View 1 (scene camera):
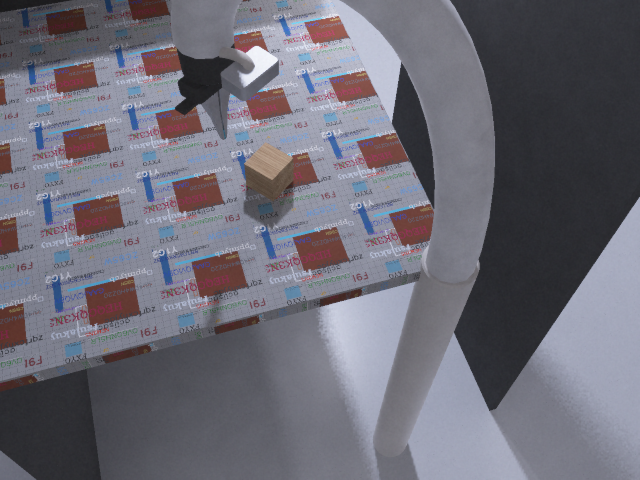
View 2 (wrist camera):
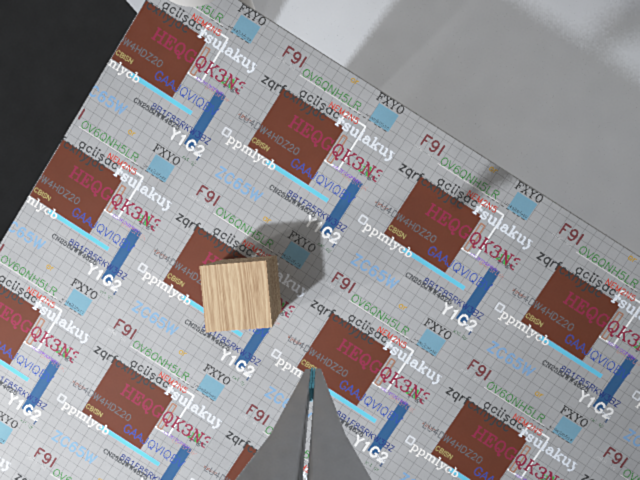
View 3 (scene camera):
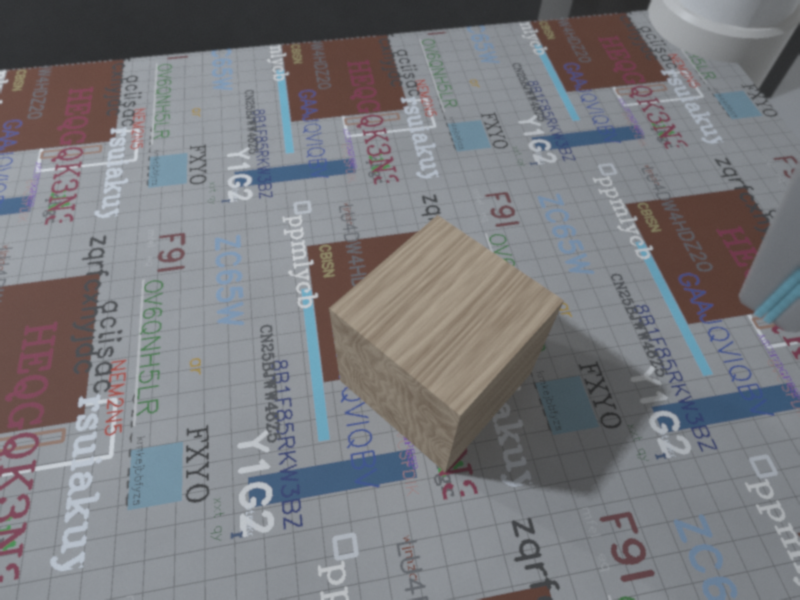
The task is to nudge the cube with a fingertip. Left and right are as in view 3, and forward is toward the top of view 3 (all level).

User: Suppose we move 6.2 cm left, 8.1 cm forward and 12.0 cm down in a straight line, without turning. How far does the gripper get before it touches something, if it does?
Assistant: About 13.2 cm
